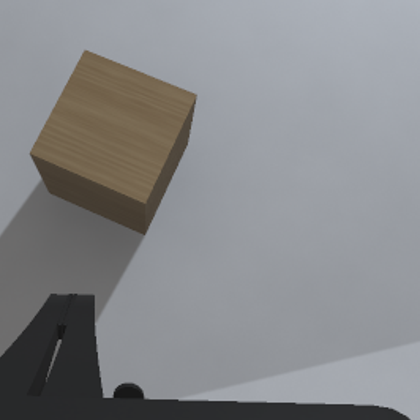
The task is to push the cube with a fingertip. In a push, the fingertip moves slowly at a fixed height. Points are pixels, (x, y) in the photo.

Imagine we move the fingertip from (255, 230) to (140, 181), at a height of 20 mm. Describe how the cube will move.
It slides, and turns clockwise by about 10° (seen from above).
